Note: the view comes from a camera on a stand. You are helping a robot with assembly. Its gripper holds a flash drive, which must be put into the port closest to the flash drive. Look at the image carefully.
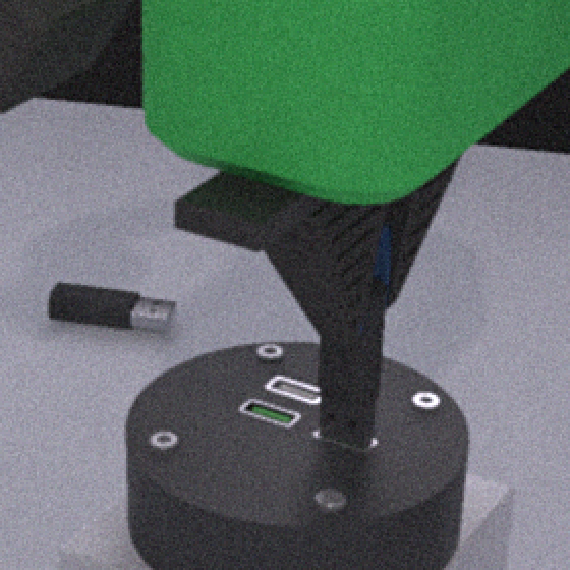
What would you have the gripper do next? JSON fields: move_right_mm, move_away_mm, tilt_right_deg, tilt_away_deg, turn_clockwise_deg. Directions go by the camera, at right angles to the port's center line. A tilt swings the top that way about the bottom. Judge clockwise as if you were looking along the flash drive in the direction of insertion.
{"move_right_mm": -0.1, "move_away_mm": -0.1, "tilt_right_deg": 0, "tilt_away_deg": 0, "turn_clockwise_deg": 0}
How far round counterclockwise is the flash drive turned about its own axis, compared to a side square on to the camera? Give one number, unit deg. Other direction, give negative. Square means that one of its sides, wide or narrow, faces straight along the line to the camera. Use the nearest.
-26
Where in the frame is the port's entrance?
(345, 438)
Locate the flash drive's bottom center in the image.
(345, 436)
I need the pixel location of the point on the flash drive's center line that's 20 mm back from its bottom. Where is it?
(350, 360)
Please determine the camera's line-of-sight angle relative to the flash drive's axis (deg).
57°
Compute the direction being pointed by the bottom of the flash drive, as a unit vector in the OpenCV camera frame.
[-0.04, 0.83, 0.56]
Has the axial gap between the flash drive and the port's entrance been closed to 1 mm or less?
Yes
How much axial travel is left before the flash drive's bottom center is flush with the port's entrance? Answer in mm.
0.2 mm
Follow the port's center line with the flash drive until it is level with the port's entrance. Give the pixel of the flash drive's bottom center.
(345, 437)
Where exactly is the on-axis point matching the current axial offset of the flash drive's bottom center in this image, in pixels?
(345, 437)
